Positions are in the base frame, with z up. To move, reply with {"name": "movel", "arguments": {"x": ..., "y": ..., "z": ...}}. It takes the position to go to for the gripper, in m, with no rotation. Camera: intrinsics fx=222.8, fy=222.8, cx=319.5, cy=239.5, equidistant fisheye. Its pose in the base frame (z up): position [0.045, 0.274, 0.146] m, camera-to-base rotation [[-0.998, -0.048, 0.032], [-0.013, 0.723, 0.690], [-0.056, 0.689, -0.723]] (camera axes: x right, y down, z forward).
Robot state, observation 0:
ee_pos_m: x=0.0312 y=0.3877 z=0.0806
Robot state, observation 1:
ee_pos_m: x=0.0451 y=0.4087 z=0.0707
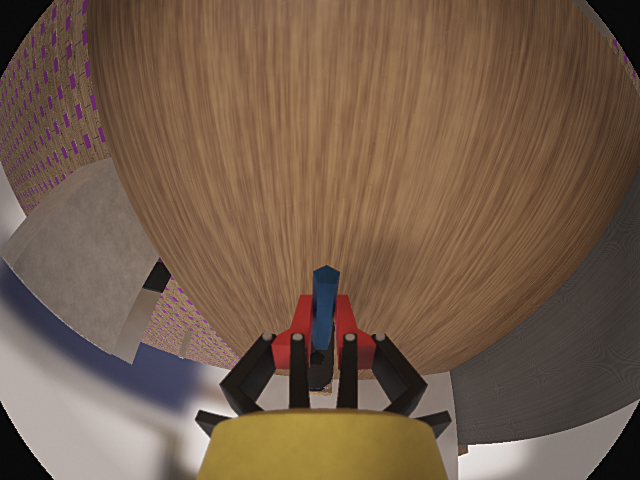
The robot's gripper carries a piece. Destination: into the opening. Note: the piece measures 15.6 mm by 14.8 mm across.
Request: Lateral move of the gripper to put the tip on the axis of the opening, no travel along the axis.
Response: {"name": "movel", "arguments": {"x": 0.0490, "y": 0.4087, "z": 0.0726}}
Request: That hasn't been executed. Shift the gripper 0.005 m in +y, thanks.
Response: {"name": "movel", "arguments": {"x": 0.0451, "y": 0.4137, "z": 0.0707}}
